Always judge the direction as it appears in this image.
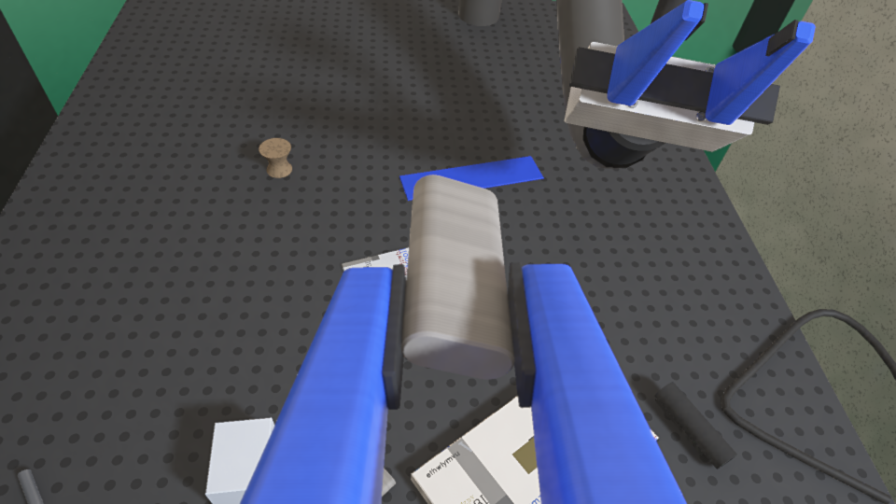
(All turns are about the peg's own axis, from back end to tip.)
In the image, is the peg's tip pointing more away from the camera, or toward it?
away

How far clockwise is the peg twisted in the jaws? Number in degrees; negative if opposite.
+20

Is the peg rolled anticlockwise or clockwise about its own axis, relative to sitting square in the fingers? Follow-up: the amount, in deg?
20° clockwise
